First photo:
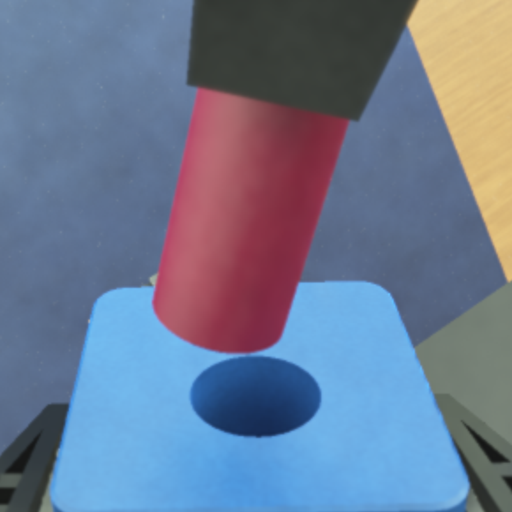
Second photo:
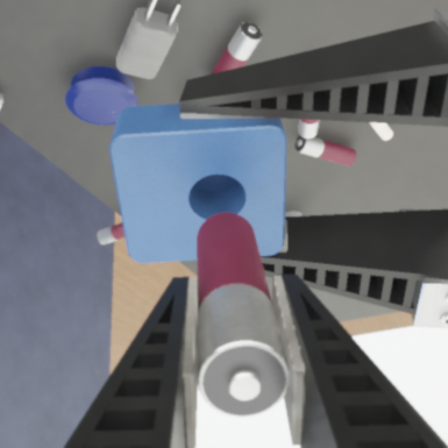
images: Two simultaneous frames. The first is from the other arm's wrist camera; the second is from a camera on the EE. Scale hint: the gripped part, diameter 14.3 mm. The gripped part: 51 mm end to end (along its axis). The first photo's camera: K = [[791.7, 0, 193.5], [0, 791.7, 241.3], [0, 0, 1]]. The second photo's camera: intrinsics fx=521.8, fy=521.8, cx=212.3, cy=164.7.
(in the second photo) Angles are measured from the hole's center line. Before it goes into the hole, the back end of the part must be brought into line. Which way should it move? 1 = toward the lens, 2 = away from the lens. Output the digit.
2

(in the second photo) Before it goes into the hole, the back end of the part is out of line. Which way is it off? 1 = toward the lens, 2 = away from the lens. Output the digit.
1

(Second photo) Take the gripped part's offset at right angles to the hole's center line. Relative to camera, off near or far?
Far

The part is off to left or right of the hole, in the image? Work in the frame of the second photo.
Right

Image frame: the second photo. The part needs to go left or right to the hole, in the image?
Left

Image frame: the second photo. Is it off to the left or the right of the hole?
right
